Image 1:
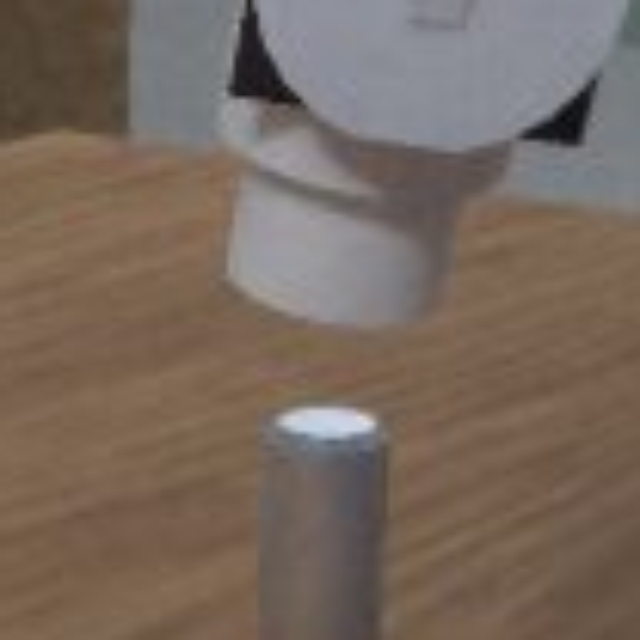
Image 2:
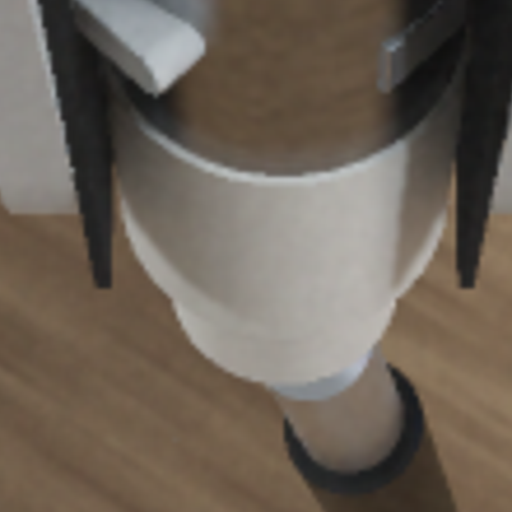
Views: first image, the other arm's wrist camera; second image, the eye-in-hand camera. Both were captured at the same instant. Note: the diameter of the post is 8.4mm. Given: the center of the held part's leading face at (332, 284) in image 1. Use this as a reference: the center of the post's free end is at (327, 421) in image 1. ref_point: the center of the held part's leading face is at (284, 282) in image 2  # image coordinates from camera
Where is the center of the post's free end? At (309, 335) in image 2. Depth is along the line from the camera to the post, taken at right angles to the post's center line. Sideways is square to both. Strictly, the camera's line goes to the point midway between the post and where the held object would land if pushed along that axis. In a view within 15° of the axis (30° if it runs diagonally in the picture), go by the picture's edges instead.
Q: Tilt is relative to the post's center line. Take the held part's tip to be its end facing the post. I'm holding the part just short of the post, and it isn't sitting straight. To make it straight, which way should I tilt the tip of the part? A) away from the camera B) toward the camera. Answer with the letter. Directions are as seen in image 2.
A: A
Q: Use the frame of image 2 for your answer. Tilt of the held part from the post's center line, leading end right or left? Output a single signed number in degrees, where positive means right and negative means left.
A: -13
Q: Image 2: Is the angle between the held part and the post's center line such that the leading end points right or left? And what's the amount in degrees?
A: Left, 13°
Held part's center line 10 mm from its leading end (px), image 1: (361, 145)
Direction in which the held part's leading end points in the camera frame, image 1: [-0.10, 0.87, 0.48]
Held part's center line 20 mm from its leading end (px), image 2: (284, 79)
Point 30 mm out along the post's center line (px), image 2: (213, 133)
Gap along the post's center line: 0.95 cm
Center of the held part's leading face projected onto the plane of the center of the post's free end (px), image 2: (309, 334)
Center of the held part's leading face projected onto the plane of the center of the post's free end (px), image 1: (327, 421)
